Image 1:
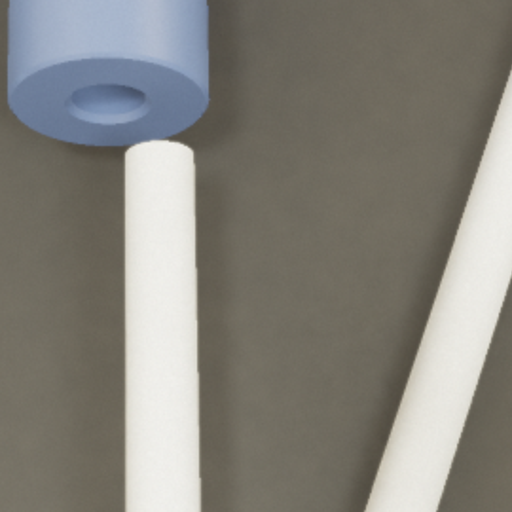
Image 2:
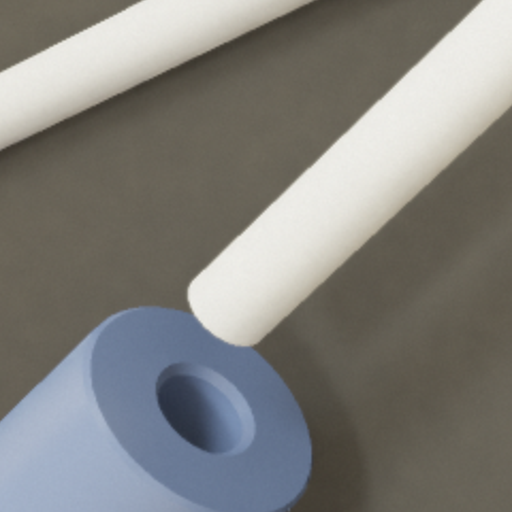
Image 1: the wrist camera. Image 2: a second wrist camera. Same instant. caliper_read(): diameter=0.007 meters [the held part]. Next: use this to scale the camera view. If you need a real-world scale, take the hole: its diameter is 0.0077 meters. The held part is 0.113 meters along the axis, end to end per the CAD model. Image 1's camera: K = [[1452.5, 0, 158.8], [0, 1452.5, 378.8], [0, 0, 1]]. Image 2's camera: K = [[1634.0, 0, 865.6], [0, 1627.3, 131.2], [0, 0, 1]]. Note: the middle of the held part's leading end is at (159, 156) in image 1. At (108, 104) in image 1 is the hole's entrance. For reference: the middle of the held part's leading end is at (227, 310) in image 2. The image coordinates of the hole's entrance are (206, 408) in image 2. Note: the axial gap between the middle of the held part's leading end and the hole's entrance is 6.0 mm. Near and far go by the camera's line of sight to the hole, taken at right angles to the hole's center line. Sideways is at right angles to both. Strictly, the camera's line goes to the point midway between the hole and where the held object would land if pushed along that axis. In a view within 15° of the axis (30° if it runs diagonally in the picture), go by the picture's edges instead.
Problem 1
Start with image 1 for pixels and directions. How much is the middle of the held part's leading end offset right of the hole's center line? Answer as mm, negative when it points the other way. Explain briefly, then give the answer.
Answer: Tip at (159, 156), hole at (108, 104)
Gap along the axis ≈ 6.0 mm
Pushed straight in, it lands at (158, 102)
Its miss has a component of 50.4 px right
Scale that way ≈ 9.67 px/mm
Offset = 50.4 / 9.67 = 5.2 mm
So: 5.2
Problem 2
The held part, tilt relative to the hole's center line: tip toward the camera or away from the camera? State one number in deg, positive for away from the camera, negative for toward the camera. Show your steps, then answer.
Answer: Tip at (159, 156)
30 mm back along its center line: (162, 441)
If it were straight, that would be at (162, 441)
The difference has a component of 0.0 px away from the camera
At about 2.4 px/mm, that's 0.0 / 2.4 = 0.0 mm
Its tail end leans asin(0.0 / 30) = 0° that way
So: 0
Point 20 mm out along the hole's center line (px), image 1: (108, 287)
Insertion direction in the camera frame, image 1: [-0.01, -0.96, 0.27]
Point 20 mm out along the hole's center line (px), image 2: (370, 255)
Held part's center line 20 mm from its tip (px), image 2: (392, 153)
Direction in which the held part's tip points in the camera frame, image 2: [-0.73, 0.63, 0.25]
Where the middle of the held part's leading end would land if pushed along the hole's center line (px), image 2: (180, 355)
